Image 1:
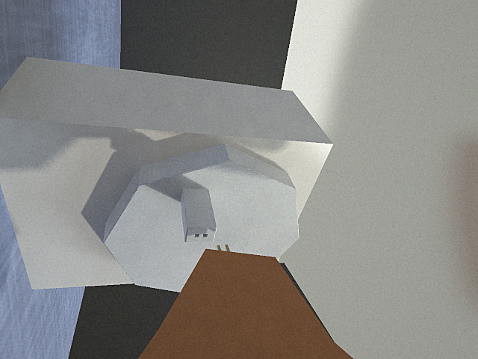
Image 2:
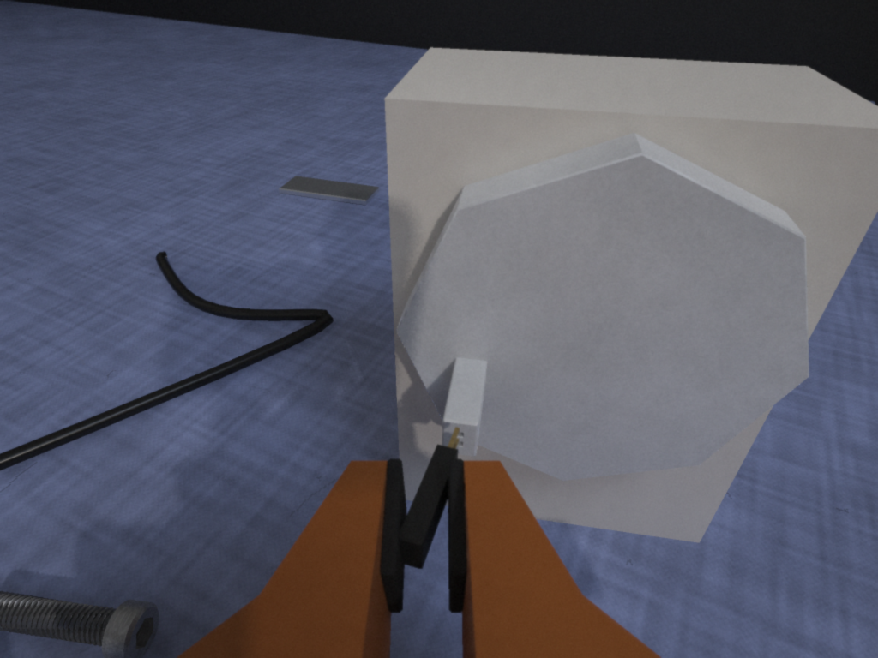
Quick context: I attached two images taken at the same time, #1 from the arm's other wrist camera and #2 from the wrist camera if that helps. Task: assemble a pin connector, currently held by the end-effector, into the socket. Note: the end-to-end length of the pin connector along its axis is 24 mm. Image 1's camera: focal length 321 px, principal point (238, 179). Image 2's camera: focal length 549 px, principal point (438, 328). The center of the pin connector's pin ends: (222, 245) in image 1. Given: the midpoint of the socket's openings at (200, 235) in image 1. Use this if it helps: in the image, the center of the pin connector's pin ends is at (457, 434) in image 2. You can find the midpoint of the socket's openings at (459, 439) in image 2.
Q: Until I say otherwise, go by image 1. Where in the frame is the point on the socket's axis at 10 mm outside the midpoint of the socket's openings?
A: (205, 262)

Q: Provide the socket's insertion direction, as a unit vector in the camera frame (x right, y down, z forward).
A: [-0.21, -0.64, 0.74]

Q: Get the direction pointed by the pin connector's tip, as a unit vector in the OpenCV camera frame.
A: [-0.28, -0.52, 0.81]

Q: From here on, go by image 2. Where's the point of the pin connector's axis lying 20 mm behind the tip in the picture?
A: (419, 528)

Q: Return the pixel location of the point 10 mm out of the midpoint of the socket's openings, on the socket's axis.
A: (452, 483)

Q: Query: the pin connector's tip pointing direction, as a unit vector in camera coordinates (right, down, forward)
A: [0.30, -0.53, 0.79]

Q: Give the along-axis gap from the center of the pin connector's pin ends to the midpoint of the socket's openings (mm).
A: 4 mm

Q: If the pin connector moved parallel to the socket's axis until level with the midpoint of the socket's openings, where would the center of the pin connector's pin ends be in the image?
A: (460, 416)

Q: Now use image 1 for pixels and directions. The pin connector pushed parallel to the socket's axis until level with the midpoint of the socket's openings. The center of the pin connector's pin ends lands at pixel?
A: (219, 235)

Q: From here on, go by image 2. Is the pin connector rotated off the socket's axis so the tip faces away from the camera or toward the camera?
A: Away

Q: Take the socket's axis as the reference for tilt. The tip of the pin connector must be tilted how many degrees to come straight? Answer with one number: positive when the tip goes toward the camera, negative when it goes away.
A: +2°

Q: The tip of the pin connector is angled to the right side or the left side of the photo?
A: It is angled to the right side.

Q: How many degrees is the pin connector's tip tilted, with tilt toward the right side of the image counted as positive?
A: 9°

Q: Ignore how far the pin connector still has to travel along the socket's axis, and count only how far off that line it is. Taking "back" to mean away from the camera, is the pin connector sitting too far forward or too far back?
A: too far forward

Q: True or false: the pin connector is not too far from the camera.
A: True
